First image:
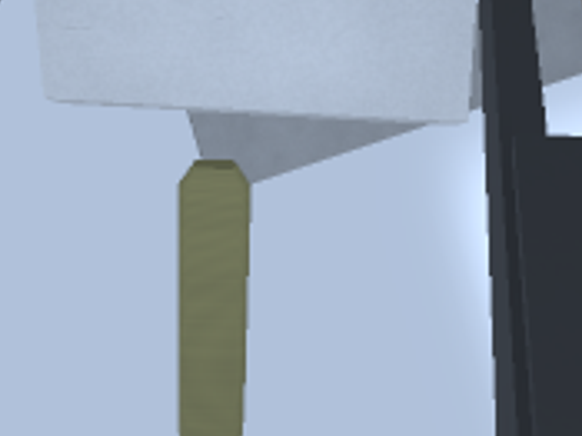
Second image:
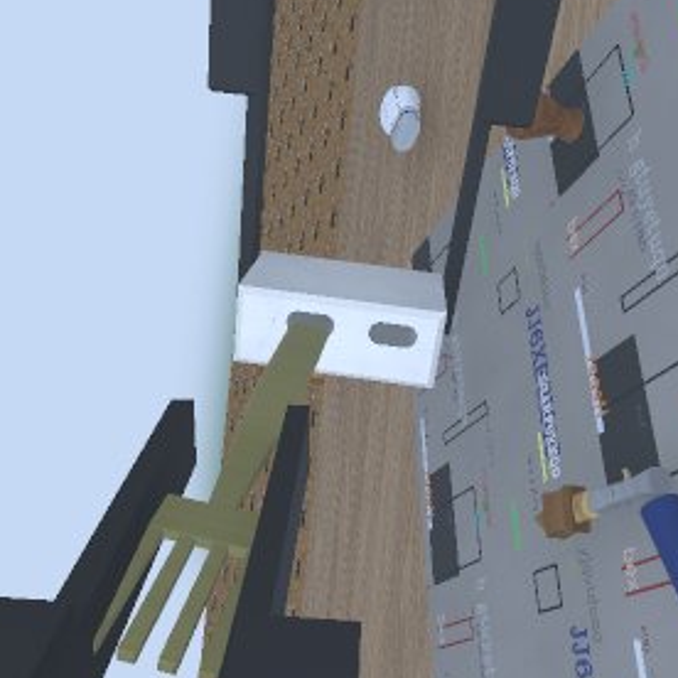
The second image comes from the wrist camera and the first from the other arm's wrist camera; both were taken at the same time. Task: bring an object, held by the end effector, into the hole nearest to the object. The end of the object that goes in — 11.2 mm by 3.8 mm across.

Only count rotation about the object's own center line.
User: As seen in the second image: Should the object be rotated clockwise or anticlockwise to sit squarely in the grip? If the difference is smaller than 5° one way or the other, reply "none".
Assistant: anticlockwise

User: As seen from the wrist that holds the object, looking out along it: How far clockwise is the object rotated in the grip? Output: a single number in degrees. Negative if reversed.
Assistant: 10

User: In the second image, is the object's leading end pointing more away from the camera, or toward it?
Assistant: away

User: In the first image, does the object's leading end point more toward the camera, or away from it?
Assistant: toward
